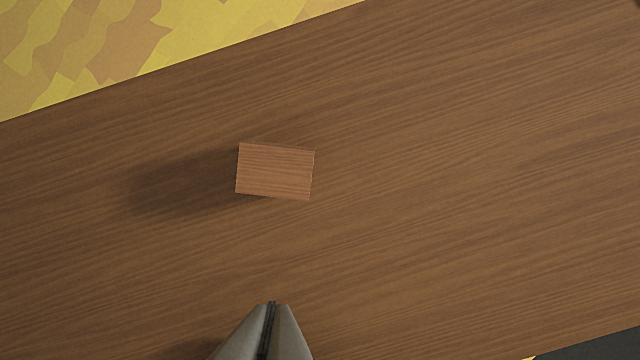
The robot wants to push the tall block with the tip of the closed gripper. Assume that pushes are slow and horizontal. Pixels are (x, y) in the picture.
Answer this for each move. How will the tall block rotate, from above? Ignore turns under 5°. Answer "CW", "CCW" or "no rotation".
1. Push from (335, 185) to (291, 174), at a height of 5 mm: CW
